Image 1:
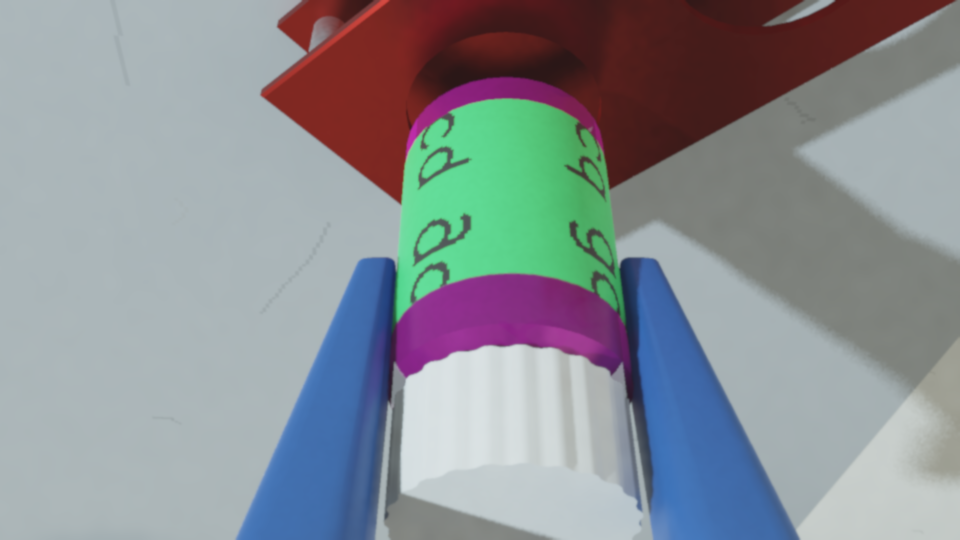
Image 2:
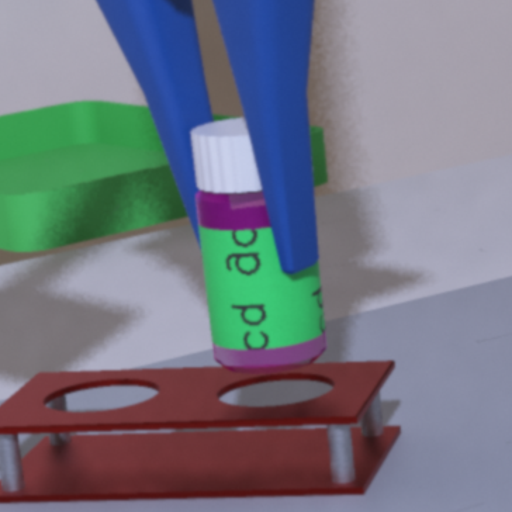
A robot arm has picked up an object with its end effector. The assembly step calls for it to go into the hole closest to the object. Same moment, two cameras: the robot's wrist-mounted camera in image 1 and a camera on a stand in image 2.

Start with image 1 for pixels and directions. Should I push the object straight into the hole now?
Yes. It's lined up and straight, so push it straight in.
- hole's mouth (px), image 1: (503, 114)
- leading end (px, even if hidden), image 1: (504, 146)
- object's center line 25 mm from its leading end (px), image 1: (507, 295)
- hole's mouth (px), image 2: (275, 389)
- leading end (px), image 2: (271, 360)
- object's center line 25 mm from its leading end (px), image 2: (259, 250)
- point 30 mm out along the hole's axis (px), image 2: (262, 257)
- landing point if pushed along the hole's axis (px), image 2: (274, 389)
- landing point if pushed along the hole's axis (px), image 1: (503, 112)
